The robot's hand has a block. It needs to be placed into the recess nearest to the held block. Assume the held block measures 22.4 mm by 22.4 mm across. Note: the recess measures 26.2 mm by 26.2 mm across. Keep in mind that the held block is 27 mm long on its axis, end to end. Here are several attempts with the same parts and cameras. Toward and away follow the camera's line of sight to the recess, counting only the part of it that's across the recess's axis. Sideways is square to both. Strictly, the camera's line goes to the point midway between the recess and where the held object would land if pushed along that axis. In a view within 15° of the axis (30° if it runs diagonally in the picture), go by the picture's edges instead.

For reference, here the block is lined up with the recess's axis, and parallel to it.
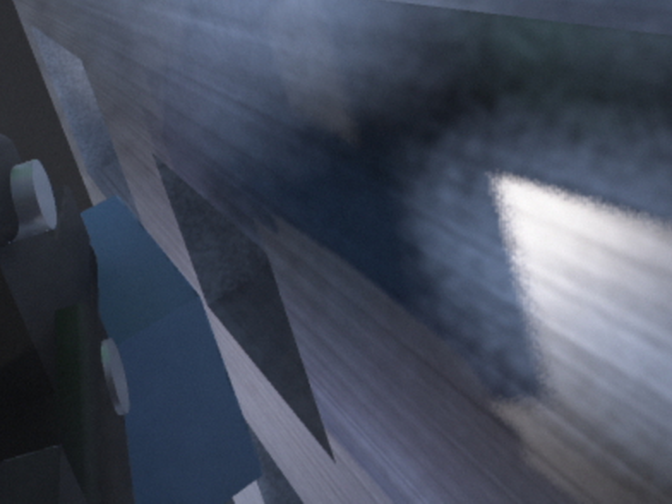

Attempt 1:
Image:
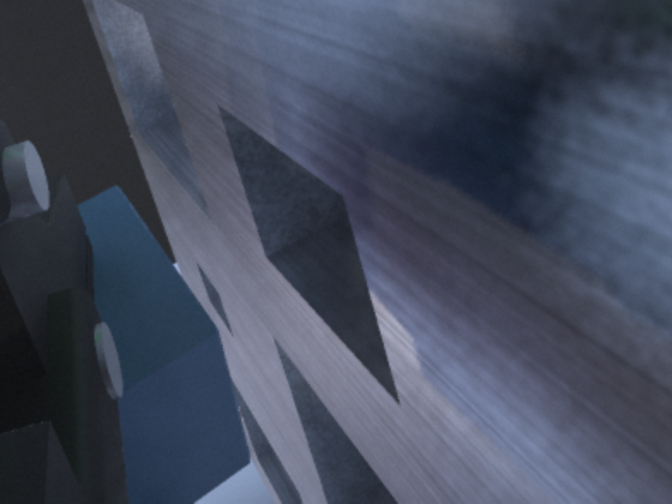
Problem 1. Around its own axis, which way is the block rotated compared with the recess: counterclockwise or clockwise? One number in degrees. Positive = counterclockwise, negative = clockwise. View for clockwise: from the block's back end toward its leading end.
-12
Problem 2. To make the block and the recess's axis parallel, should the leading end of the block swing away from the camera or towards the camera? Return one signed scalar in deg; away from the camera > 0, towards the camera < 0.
-4
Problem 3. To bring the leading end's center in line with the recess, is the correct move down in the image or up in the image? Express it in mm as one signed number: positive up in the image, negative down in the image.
1.7
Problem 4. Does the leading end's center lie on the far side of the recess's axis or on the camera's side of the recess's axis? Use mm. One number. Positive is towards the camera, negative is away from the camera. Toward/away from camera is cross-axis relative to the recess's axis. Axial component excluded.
-1.2

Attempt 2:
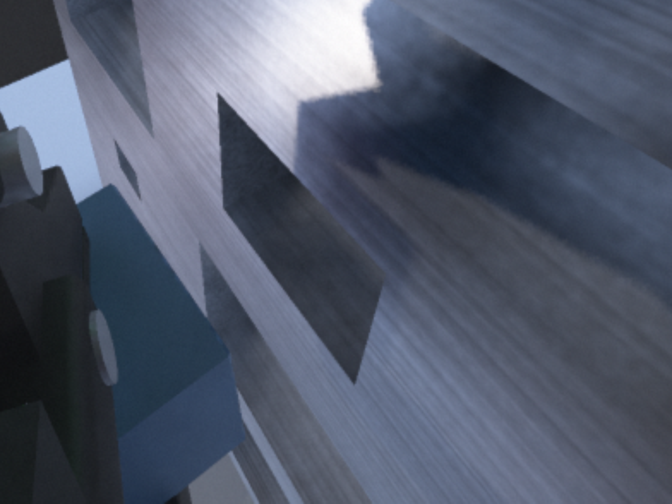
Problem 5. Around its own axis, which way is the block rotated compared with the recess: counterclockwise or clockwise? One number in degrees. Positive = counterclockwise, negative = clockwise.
2
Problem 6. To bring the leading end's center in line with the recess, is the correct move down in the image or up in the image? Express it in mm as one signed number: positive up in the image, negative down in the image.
1.1
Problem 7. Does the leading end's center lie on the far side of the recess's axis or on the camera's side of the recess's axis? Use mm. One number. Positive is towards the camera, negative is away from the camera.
-2.4

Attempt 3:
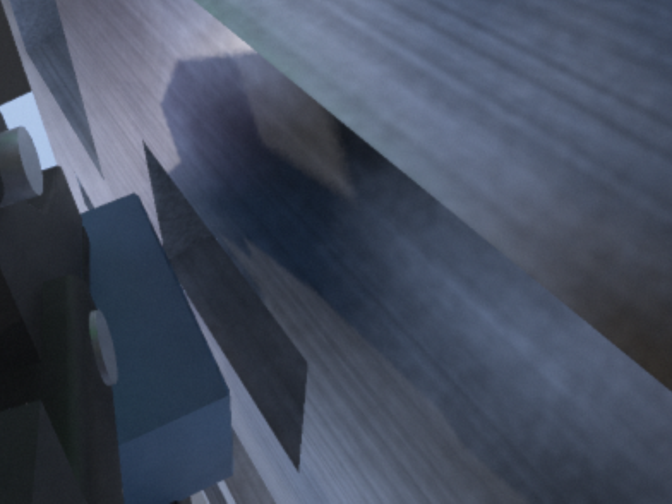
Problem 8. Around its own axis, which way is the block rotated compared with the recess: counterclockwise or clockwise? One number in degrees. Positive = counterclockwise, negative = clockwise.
-1
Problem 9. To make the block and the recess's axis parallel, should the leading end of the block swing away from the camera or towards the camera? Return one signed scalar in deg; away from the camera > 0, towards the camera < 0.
2
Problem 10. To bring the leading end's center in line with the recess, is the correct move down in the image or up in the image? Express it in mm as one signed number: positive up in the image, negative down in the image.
0.8
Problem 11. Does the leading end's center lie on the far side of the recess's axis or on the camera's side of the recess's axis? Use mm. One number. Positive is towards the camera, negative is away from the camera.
-6.0

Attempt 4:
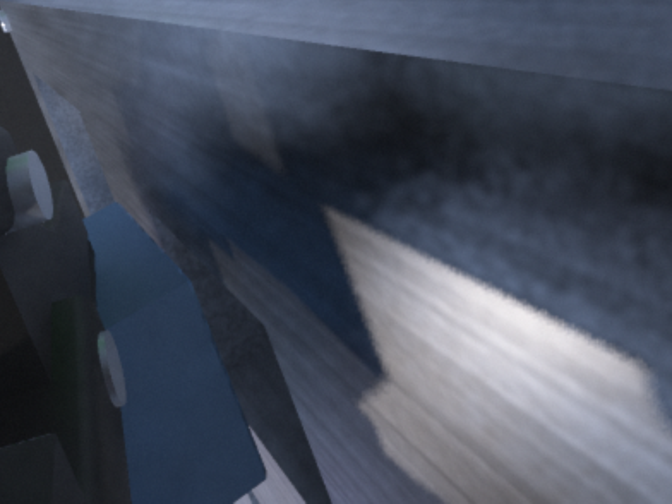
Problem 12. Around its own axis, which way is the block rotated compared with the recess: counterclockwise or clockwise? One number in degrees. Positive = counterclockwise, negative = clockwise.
1
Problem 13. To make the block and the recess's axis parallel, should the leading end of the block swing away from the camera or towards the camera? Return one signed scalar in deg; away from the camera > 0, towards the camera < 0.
0
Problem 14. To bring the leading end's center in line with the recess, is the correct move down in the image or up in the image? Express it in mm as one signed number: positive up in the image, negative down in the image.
-6.1
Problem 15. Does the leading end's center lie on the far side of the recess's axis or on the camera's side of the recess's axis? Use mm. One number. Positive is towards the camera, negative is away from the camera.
-2.1

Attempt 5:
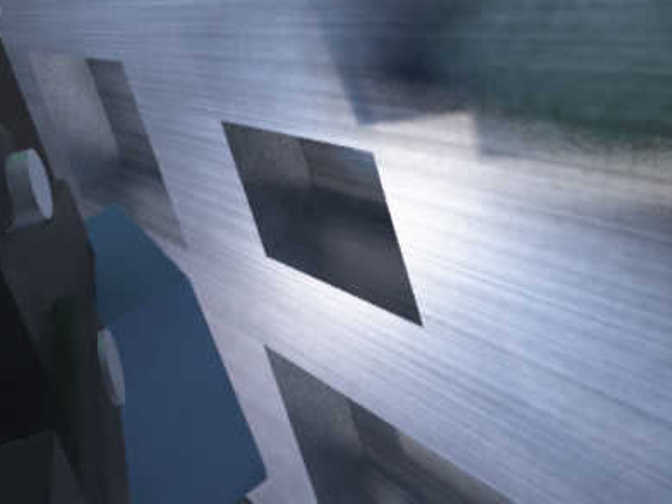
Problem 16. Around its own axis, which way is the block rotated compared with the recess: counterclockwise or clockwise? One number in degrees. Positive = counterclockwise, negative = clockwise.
6
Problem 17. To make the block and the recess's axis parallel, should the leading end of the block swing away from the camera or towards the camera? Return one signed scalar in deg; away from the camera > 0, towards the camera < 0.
12
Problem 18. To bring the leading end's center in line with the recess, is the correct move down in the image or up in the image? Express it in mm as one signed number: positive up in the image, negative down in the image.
-1.4
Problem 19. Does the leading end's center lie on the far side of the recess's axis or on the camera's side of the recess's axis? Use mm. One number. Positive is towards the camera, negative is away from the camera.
5.0
